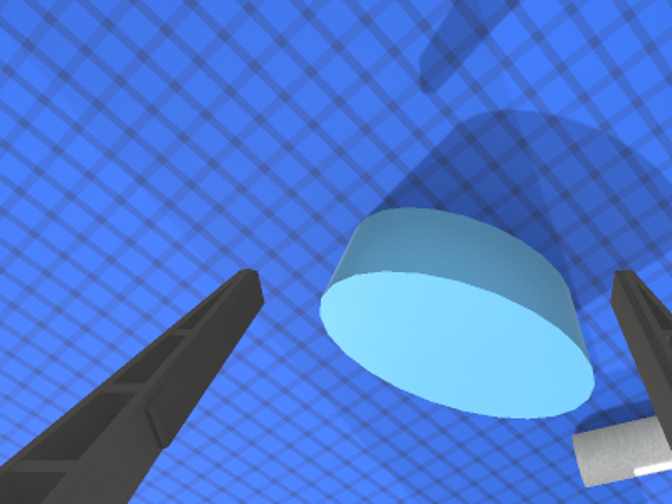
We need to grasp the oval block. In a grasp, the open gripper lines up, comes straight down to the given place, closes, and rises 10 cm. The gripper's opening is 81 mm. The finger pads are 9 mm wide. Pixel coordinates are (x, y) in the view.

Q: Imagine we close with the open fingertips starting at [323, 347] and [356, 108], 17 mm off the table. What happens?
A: A finger catches its edge, and pushes it aside.
